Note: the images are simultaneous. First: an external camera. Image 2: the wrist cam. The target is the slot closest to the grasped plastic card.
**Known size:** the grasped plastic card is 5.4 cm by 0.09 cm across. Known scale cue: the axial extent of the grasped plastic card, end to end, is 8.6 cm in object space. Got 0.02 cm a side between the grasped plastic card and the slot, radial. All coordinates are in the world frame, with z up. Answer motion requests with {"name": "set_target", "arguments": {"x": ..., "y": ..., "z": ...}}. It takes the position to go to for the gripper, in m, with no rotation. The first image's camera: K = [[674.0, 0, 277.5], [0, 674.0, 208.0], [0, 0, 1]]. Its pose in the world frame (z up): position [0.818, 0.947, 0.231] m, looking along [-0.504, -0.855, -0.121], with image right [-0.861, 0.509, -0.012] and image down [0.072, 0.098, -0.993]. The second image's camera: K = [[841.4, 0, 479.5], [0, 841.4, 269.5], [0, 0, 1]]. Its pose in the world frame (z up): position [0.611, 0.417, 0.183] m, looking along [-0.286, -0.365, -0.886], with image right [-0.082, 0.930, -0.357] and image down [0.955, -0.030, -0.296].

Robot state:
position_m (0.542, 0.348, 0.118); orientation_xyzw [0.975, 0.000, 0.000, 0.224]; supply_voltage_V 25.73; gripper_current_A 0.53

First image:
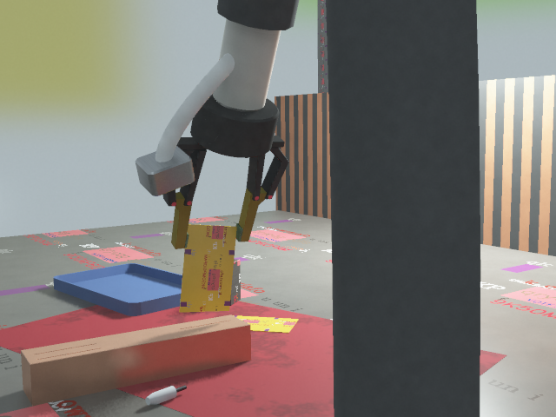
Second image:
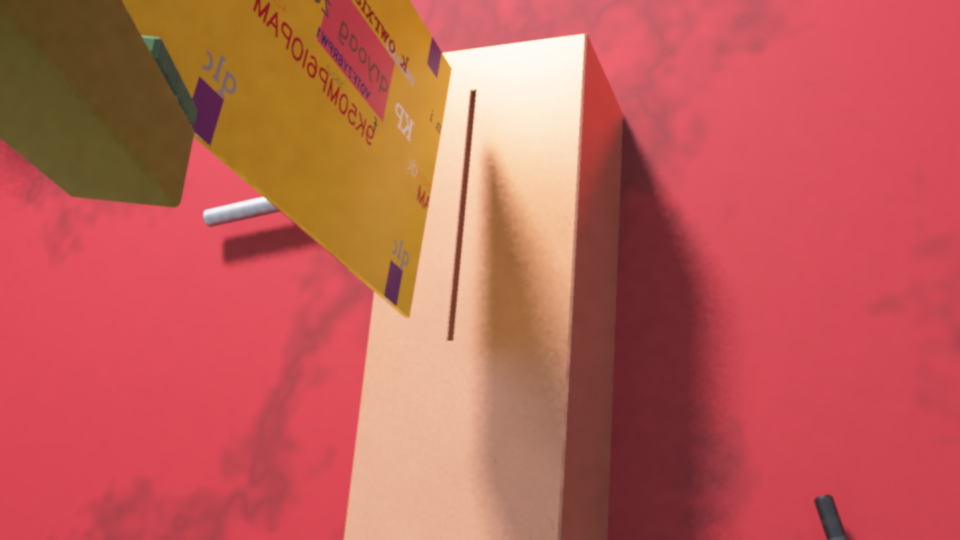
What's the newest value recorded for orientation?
[0.975, 0.000, 0.000, 0.224]
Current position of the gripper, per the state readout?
(0.542, 0.348, 0.118)
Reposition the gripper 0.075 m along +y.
{"name": "set_target", "arguments": {"x": 0.542, "y": 0.423, "z": 0.118}}
